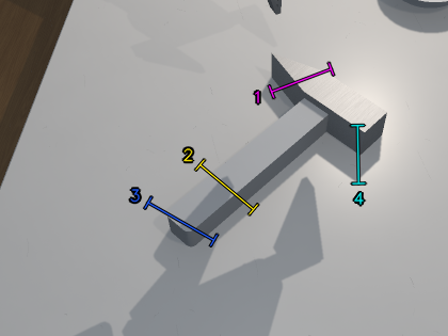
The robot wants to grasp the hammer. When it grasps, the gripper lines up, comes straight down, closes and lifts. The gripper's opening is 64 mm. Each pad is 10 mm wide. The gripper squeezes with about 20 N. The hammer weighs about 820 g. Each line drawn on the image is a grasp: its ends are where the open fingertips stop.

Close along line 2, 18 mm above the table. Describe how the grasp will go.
It swings in the fingers, since they grip too far from its center of mass.
